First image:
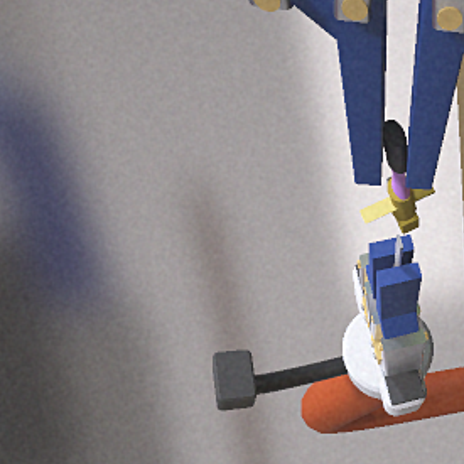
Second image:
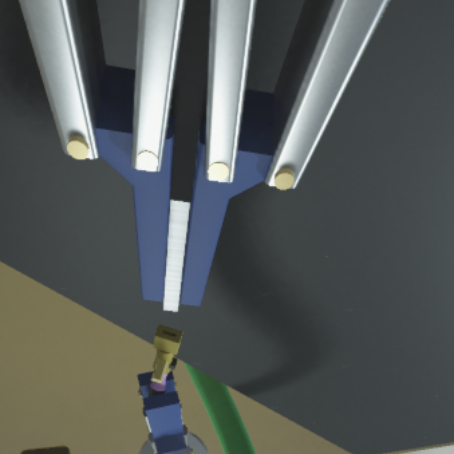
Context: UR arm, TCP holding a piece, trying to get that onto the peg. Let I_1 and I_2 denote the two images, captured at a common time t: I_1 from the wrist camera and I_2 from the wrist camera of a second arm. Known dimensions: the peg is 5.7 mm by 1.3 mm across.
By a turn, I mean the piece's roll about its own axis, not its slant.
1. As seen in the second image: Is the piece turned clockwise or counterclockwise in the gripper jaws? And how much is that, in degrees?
clockwise, 28°

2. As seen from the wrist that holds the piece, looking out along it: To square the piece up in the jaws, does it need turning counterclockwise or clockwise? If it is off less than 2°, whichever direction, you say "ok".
clockwise
